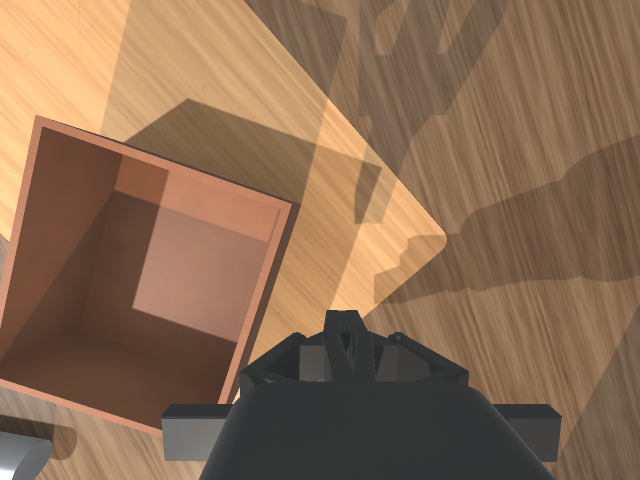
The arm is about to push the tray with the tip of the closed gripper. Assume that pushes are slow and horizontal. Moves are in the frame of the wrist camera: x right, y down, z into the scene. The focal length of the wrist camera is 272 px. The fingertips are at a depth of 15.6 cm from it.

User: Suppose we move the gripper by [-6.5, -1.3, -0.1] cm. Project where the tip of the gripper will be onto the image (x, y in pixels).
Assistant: [227, 303]

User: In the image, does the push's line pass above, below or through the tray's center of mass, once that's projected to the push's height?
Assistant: Through it

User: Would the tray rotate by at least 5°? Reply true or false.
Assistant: false

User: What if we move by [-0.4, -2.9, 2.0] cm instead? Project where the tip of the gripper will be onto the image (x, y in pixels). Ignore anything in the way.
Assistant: [333, 272]

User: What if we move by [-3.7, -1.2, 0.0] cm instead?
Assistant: [277, 306]

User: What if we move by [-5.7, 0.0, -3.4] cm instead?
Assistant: [221, 350]
